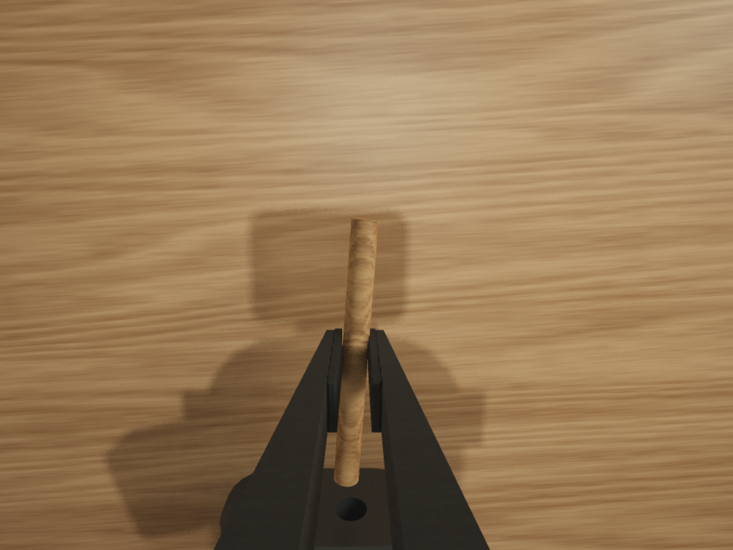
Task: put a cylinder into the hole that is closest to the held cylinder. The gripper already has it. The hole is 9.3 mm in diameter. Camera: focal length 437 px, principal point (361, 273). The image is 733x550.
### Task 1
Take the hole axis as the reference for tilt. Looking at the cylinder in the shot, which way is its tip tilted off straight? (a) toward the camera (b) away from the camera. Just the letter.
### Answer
a
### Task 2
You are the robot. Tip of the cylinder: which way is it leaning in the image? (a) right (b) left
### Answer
b
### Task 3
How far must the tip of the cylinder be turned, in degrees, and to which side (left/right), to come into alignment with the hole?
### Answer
4 degrees, right
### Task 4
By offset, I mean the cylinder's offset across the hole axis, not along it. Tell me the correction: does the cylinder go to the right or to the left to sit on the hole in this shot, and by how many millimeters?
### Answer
To the right, 1.4 millimeters
